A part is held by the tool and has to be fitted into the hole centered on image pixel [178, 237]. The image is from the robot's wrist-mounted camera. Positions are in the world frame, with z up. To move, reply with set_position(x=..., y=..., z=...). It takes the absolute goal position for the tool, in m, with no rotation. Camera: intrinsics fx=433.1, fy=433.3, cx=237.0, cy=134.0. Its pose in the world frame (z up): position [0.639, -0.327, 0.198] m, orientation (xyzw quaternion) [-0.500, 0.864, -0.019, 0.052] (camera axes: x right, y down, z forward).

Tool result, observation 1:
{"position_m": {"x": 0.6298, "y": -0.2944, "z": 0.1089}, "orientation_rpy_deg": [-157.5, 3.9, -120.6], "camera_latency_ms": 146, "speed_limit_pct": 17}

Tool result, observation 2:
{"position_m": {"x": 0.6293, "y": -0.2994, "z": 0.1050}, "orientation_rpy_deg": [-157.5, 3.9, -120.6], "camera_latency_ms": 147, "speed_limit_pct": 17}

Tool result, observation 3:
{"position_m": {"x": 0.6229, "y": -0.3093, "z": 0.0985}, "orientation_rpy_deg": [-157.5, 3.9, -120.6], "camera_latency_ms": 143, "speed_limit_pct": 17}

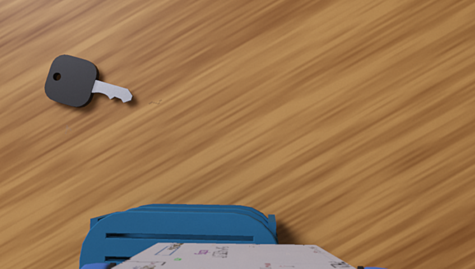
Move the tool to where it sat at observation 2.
set_position(x=0.6293, y=-0.2994, z=0.1050)
